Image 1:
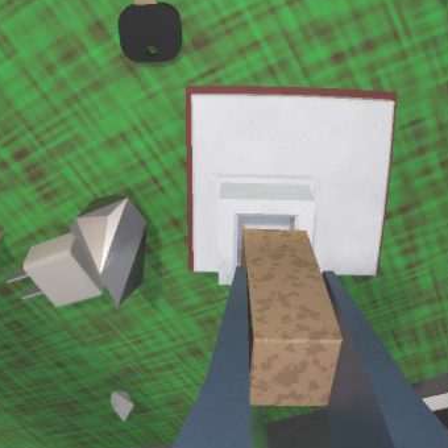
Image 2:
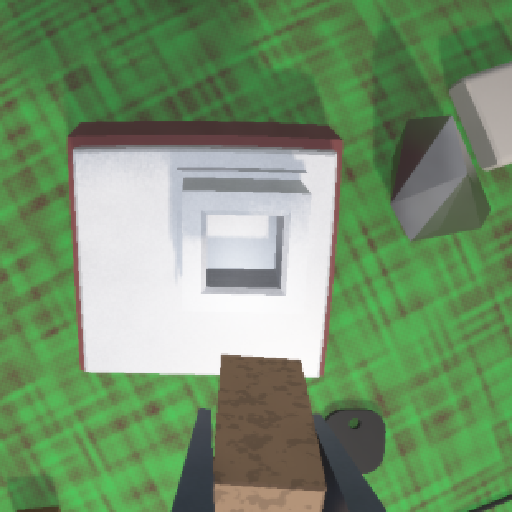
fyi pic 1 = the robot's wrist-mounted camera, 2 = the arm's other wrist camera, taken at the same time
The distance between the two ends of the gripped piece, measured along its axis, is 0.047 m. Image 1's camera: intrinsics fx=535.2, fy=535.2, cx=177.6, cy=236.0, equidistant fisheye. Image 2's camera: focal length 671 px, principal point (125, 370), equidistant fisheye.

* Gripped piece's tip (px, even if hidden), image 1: (272, 257)
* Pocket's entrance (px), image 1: (265, 244)
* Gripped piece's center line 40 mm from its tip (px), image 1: (289, 353)
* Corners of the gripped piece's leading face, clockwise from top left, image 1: (244, 229), (304, 231), (297, 283), (240, 281)
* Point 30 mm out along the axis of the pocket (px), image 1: (269, 284)
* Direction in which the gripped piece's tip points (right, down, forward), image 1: [0.06, -0.43, 0.90]
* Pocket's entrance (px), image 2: (245, 253)
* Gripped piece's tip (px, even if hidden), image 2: (257, 392)
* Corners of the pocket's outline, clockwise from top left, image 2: (207, 215), (284, 217), (281, 290), (206, 288)
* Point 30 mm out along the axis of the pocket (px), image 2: (253, 293)
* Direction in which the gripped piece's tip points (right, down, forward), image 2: [0.15, -0.40, 0.90]
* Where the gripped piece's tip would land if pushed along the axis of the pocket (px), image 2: (246, 311)
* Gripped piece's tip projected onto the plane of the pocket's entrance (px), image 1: (265, 200)
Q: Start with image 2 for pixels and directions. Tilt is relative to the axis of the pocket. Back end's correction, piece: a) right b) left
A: a
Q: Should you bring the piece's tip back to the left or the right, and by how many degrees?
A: The left, 2°
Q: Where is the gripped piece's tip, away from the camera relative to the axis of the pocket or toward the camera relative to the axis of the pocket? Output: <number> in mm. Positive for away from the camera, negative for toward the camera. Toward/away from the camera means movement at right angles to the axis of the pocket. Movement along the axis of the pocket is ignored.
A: 15.8
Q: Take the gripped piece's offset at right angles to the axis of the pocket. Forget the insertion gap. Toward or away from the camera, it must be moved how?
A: Toward the camera
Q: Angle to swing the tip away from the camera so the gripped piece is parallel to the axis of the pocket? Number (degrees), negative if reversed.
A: -3
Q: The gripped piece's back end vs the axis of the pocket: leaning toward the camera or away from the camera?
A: Toward
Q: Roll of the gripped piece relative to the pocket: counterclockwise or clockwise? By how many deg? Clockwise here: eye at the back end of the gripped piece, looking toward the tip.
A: Clockwise, 2°
